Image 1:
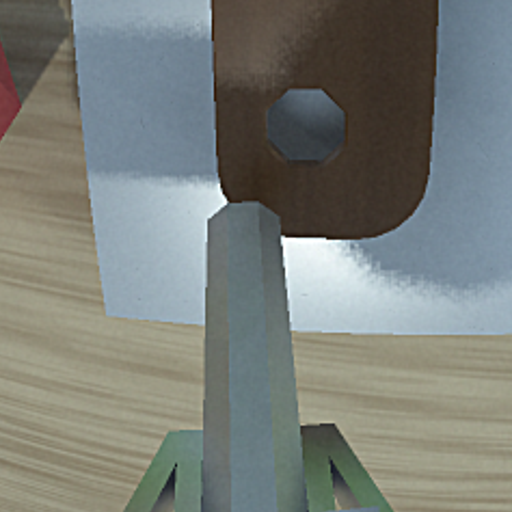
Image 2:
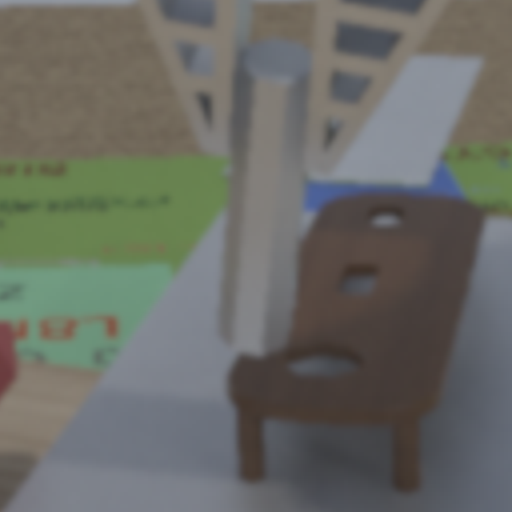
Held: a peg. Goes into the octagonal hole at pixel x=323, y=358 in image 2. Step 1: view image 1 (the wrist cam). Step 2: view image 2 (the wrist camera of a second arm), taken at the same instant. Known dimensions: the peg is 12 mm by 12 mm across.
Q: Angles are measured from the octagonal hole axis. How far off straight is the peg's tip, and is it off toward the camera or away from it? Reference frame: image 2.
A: 19°, away from the camera
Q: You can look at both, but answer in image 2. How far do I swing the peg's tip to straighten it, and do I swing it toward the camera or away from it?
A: 19°, toward the camera
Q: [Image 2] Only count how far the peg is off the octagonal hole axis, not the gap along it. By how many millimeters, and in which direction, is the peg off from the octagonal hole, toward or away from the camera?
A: 12.2 mm toward the camera
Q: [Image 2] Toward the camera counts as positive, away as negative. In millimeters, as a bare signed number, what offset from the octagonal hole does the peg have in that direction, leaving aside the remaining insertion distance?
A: 12.2
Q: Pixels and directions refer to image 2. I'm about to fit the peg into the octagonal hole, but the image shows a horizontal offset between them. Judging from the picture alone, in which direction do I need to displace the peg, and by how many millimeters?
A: Right, 12.2 mm.
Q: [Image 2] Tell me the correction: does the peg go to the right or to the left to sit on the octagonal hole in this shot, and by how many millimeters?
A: To the right, 12.2 millimeters
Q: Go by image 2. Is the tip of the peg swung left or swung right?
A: It's swung left.
